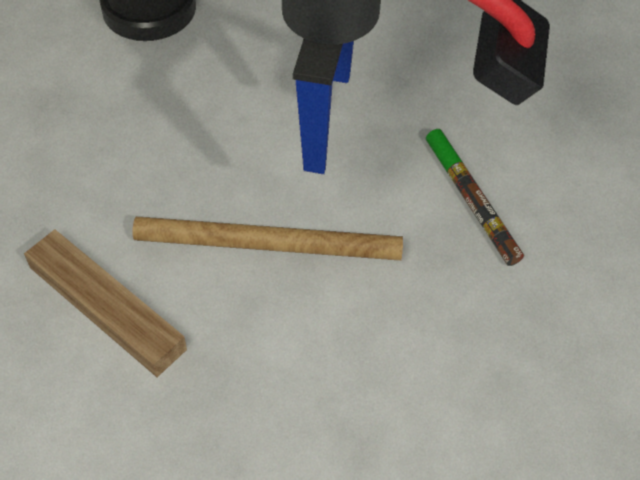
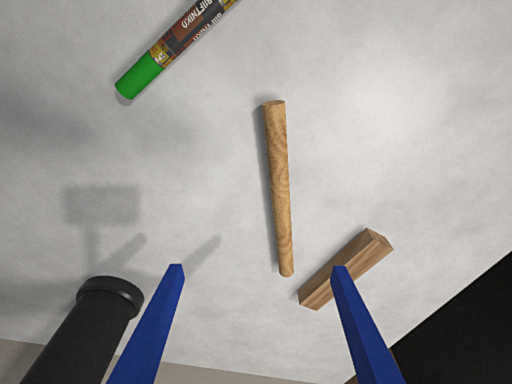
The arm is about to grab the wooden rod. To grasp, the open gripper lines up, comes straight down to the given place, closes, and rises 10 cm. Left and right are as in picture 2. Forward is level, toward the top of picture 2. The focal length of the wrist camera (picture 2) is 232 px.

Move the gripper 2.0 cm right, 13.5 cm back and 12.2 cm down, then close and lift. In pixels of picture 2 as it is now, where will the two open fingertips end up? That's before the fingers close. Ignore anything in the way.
[241, 262] and [304, 263]

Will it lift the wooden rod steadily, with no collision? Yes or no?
Yes
